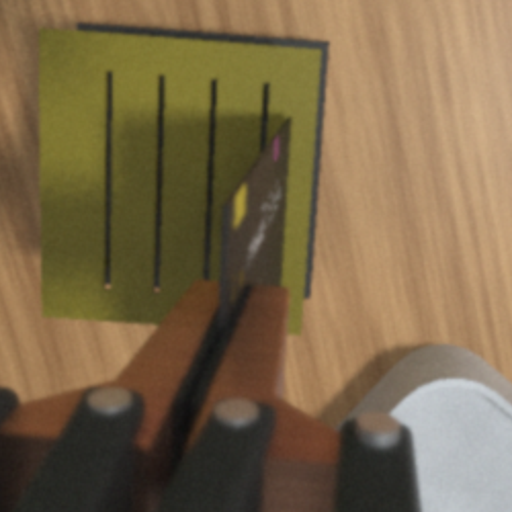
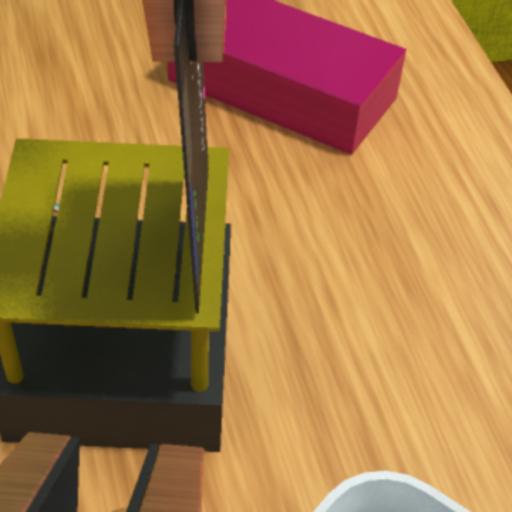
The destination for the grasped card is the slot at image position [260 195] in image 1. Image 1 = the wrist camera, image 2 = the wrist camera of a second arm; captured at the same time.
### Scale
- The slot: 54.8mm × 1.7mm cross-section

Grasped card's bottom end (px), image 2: [202, 237]

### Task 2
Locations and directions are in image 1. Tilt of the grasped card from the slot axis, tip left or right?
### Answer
Right

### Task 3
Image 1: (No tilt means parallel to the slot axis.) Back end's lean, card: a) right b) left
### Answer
b
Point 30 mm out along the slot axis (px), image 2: [180, 149]
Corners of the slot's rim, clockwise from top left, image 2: [184, 166], [190, 166], [178, 300], [172, 299]
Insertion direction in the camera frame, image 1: [0.00, -0.24, 0.97]
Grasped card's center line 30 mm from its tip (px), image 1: [267, 265]
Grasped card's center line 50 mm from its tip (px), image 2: [193, 97]
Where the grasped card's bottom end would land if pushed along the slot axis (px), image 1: [284, 223]
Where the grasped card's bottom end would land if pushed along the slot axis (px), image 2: [202, 247]
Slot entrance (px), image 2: [181, 229]

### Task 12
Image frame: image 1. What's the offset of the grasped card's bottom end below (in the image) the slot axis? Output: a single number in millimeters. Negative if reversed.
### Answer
7.0

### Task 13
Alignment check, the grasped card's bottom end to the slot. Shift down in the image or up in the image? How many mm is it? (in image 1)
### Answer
Up, 7.0 mm
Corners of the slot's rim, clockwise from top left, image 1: [262, 85], [269, 86], [257, 298], [251, 298]
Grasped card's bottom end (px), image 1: [283, 226]

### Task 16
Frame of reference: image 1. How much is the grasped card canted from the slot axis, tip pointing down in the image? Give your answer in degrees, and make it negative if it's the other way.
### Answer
-2.3

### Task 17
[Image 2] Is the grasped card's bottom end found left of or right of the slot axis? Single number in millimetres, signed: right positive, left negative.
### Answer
5.9

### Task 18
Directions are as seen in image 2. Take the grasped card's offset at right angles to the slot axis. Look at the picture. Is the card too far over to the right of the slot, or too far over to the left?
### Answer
right
